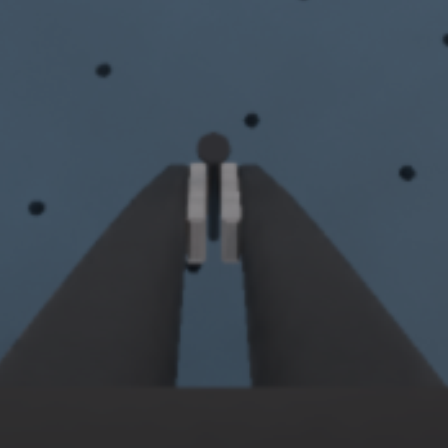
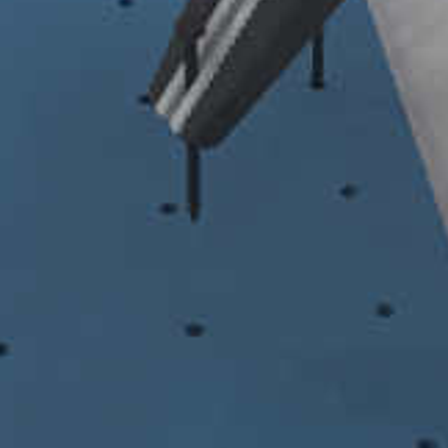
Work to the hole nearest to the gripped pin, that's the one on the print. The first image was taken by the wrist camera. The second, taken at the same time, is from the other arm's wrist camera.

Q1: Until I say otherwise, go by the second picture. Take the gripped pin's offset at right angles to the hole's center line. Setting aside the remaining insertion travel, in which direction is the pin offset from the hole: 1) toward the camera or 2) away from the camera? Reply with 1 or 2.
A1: 2
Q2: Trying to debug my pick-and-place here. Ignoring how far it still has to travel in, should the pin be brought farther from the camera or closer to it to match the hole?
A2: Closer
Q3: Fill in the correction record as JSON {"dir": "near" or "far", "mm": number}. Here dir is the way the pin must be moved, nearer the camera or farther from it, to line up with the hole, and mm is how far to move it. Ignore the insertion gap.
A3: {"dir": "near", "mm": 4}
